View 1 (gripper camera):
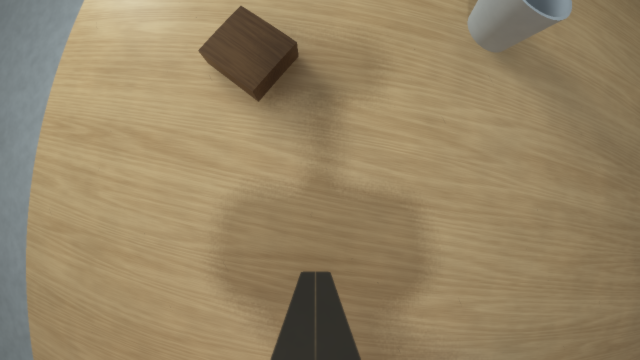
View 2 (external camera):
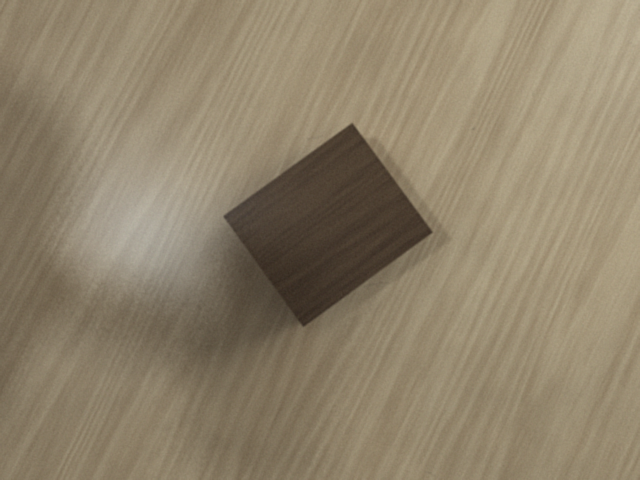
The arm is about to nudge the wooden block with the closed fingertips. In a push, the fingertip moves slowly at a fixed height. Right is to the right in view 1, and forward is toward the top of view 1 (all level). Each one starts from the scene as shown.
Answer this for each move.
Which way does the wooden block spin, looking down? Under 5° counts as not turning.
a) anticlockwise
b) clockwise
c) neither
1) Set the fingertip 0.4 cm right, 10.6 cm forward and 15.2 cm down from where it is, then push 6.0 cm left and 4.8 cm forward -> c
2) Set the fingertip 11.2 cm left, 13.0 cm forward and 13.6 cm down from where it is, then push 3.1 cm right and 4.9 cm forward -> b
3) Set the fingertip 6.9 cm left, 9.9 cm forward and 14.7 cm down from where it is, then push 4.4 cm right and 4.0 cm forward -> a
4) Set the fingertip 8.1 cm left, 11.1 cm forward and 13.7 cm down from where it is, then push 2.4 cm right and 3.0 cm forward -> a
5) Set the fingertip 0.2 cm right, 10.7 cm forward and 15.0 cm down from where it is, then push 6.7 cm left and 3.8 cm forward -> b
